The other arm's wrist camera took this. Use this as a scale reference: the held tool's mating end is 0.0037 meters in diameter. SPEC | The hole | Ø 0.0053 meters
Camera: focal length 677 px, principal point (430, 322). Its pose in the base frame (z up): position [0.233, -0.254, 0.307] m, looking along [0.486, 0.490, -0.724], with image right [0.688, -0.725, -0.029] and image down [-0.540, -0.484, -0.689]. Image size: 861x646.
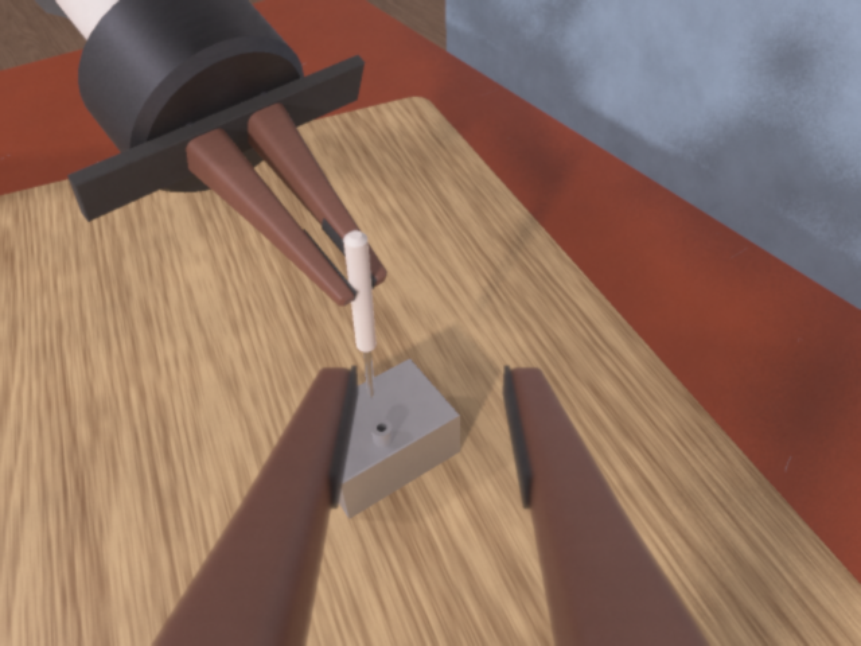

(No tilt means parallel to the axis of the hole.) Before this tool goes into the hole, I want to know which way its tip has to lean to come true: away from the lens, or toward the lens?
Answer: Toward the lens

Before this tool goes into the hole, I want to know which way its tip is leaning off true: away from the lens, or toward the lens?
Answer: Away from the lens

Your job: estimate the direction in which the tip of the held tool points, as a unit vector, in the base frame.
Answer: [0.01, 0.06, -1.00]

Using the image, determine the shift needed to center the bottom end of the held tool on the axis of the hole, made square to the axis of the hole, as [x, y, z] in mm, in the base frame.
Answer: [2.9, -0.5, 0.0]

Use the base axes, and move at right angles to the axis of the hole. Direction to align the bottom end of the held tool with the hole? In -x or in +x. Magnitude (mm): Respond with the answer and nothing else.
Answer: +x, 3 mm

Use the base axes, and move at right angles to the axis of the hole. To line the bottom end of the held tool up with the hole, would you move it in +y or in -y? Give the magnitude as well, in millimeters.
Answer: -y, 1 mm

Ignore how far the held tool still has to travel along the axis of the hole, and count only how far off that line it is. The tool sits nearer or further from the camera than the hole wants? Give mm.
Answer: Nearer, 1 mm.

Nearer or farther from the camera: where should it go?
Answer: farther

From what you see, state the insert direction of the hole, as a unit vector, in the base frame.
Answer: [0.00, 0.00, -1.00]

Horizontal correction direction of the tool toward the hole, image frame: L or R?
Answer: R

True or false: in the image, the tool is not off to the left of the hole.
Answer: False

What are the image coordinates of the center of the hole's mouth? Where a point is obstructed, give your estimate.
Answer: (381, 427)

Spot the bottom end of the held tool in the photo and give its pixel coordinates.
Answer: (371, 398)

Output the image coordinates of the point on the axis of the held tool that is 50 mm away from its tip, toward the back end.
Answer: (365, 330)

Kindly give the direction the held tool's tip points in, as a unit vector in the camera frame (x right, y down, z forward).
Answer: [-0.01, 0.65, 0.76]

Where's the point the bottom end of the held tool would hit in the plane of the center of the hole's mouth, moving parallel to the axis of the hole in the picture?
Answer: (376, 430)
